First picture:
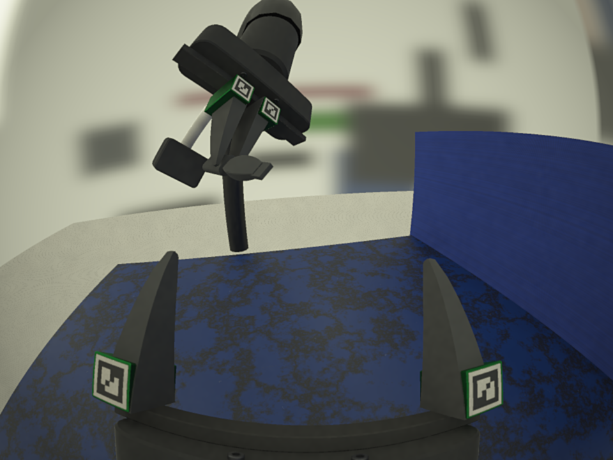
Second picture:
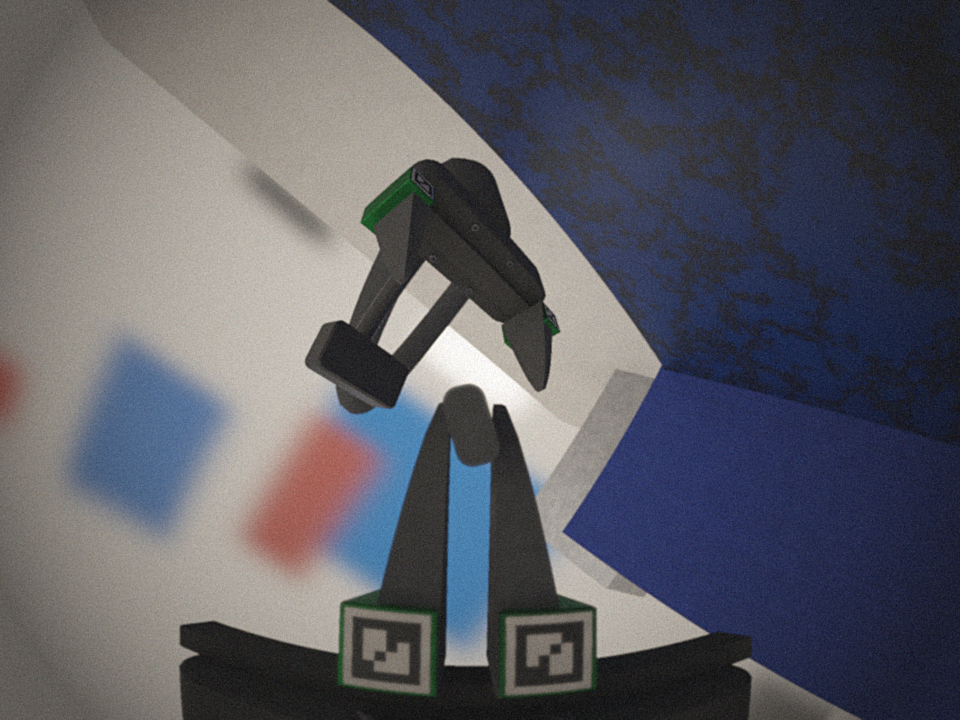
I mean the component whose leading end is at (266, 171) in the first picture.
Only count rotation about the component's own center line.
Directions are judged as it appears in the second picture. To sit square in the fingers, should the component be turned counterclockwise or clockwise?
clockwise
